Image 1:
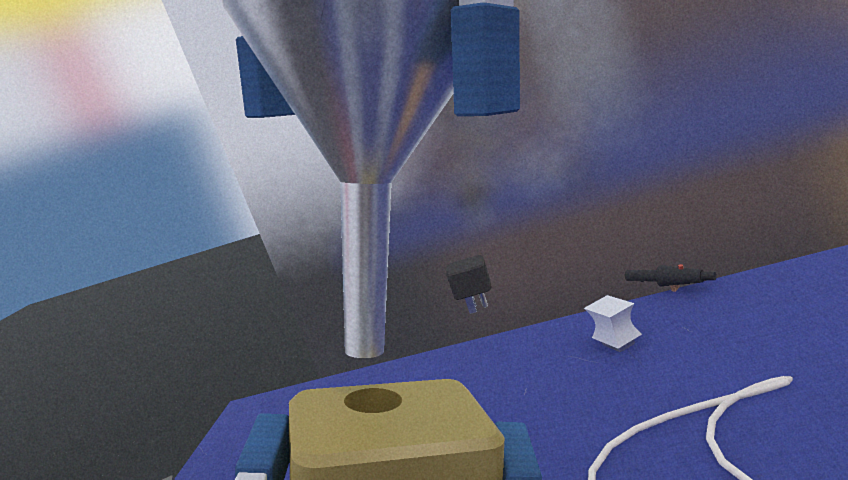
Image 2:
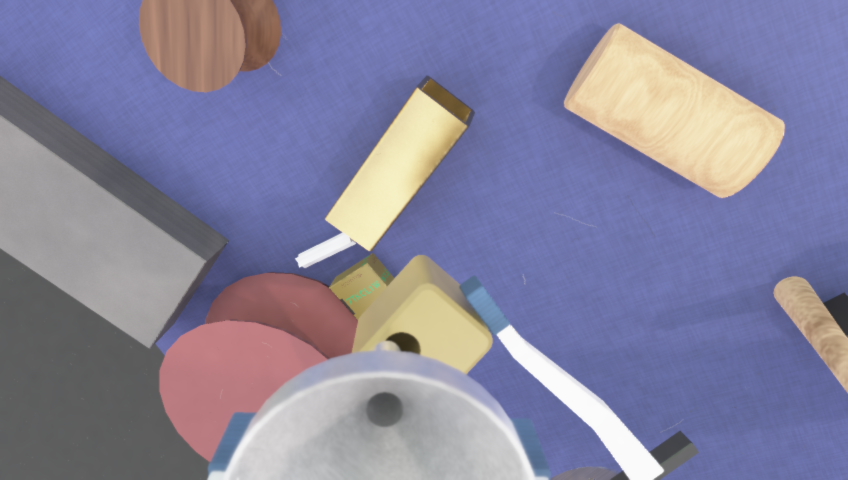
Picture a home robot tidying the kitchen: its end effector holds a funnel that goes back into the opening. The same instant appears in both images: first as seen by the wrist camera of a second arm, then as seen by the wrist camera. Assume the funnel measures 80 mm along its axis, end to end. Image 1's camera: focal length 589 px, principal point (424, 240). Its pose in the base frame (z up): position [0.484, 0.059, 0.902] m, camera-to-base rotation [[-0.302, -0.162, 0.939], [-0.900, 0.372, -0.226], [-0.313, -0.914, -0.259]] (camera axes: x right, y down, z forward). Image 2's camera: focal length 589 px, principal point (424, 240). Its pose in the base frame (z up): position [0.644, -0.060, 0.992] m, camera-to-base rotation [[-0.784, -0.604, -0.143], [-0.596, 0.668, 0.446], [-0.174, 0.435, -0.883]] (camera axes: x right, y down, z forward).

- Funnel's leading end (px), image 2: (386, 354)
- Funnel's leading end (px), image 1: (364, 351)
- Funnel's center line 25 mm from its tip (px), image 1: (365, 239)
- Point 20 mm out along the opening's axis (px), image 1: (374, 310)
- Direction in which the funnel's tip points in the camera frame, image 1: [-0.02, 0.99, 0.16]
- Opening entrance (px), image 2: (401, 350)
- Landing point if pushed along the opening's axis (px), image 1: (364, 391)
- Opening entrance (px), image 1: (373, 400)
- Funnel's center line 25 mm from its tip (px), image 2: (385, 388)
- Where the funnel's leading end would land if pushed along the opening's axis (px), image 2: (387, 343)
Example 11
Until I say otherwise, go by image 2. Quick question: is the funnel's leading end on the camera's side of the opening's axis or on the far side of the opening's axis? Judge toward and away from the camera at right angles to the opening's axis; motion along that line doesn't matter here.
Camera's side
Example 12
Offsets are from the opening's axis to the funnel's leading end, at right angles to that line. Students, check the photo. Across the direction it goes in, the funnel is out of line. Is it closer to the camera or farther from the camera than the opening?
Closer
